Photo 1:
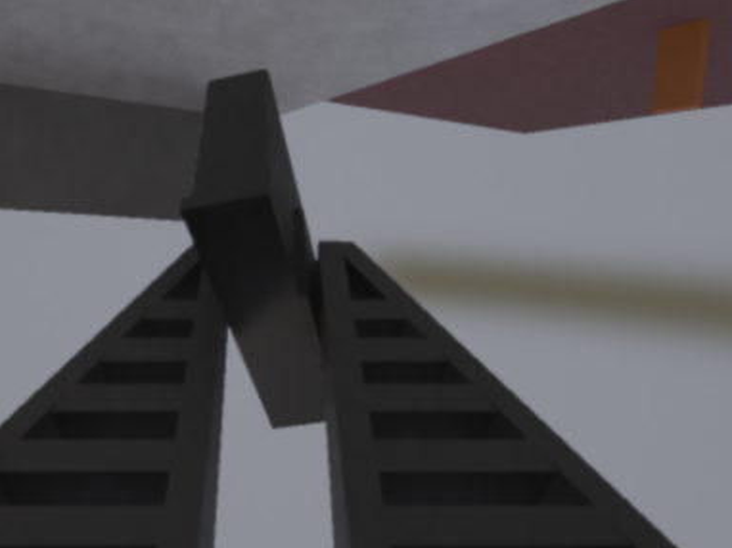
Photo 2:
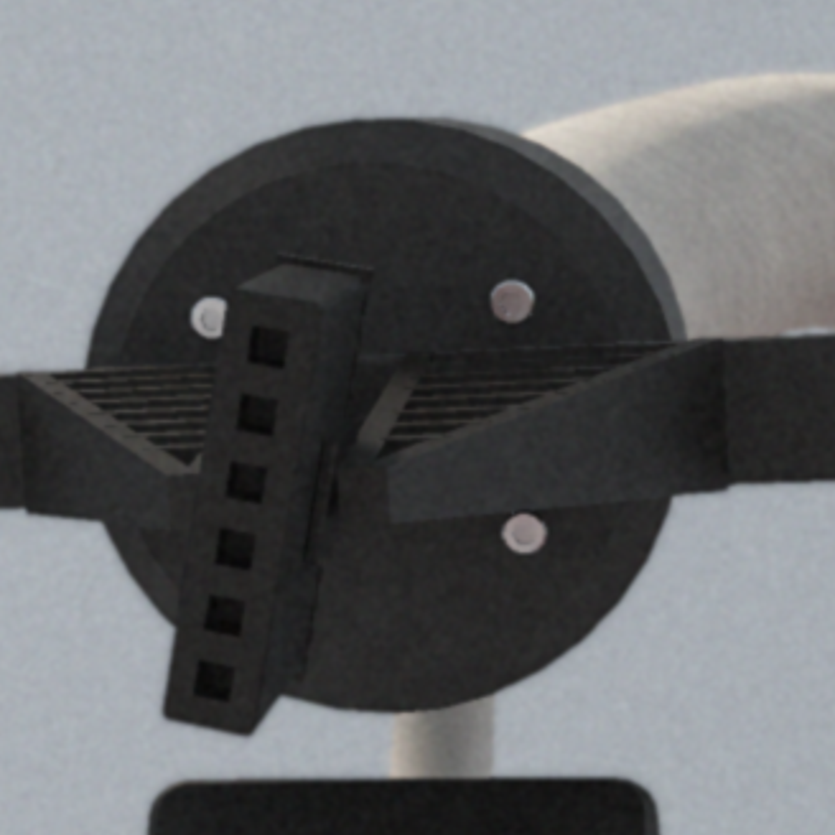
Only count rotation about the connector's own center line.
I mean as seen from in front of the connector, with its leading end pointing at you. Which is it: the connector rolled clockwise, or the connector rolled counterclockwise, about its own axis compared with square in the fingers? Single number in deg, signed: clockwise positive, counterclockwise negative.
+12.9
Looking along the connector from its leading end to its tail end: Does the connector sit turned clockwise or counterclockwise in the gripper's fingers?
clockwise
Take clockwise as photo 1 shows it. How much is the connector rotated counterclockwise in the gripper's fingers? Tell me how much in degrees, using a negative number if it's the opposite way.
+12.9
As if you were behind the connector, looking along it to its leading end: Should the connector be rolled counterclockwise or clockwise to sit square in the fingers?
clockwise
